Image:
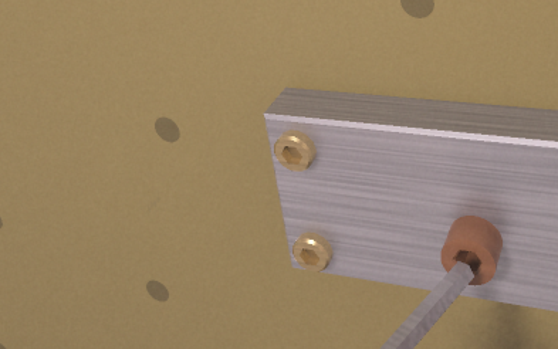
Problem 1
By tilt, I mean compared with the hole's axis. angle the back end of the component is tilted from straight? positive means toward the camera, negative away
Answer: +1.7°
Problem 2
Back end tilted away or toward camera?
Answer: toward
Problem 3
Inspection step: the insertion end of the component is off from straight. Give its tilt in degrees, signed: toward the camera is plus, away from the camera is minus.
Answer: -1.7°
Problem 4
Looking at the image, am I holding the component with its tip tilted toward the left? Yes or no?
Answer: No
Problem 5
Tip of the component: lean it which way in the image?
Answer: Left
